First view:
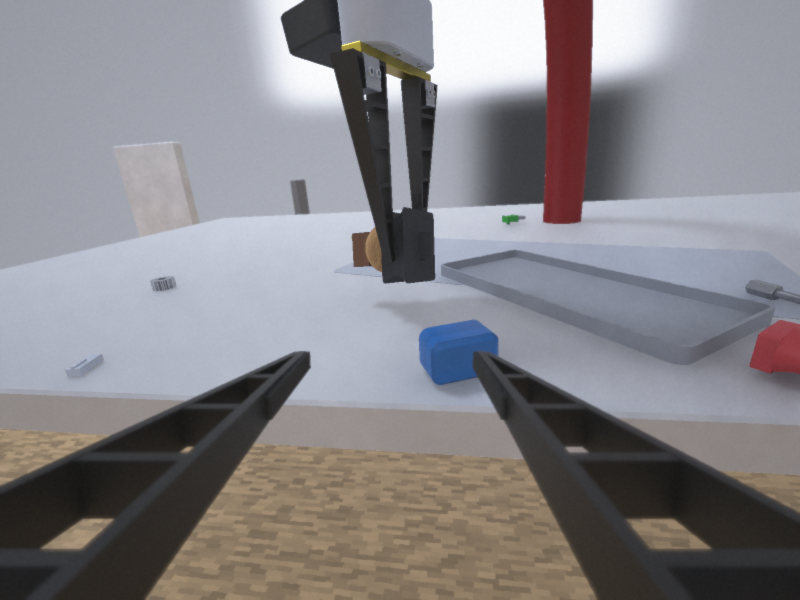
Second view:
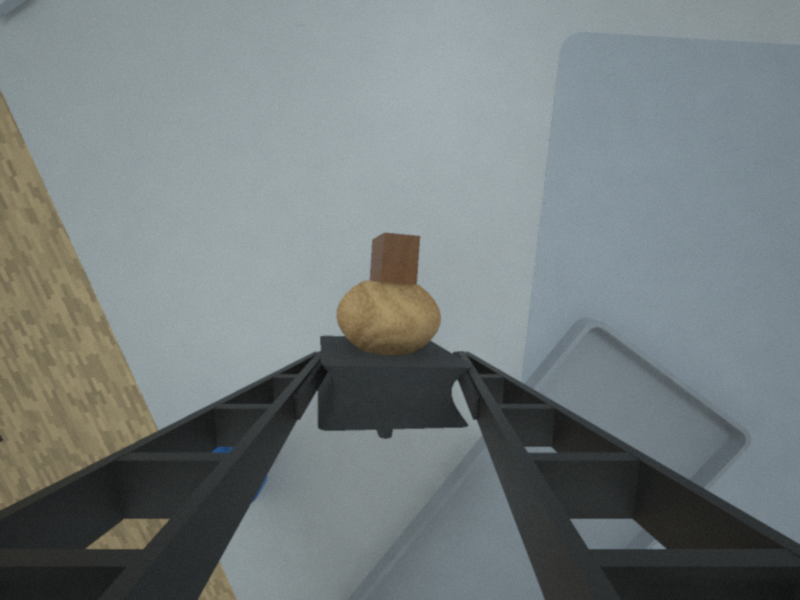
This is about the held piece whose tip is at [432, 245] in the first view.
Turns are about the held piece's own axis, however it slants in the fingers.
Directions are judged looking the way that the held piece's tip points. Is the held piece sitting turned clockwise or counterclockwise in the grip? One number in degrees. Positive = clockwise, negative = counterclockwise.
-13
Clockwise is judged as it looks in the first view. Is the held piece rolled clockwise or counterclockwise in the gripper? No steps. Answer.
Clockwise
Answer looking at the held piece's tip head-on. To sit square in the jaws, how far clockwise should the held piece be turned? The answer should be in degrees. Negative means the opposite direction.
-13
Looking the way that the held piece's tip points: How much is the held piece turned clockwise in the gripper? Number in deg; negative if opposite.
-13
